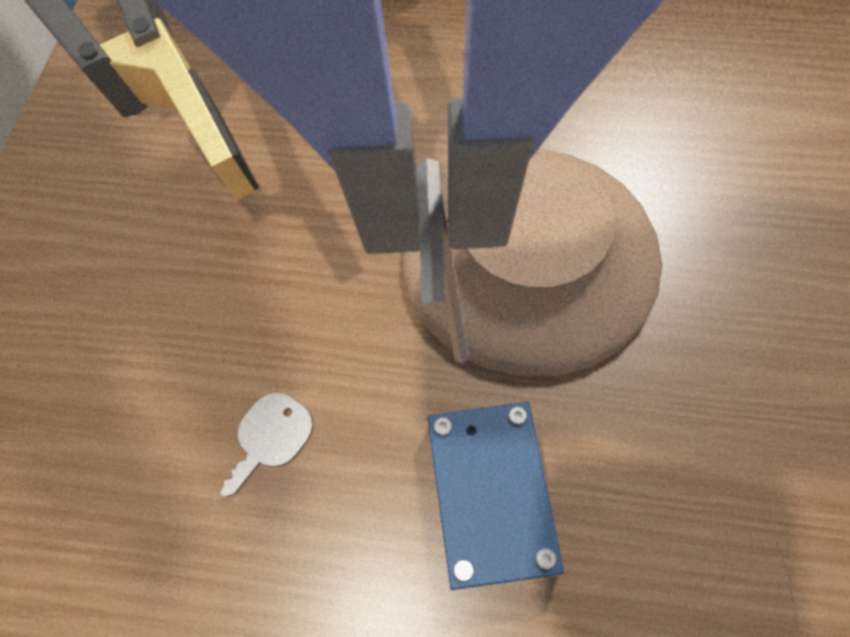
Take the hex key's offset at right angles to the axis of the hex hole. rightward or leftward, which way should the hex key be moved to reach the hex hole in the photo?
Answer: rightward

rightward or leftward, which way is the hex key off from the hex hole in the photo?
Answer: leftward

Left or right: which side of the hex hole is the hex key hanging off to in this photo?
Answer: left

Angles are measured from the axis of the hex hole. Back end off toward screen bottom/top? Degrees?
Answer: Toward screen top, 4°

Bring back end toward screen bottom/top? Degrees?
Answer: Toward screen bottom, 4°

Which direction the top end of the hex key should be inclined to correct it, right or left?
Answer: It should be inclined to the right.

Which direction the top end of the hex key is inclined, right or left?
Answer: It is inclined to the left.
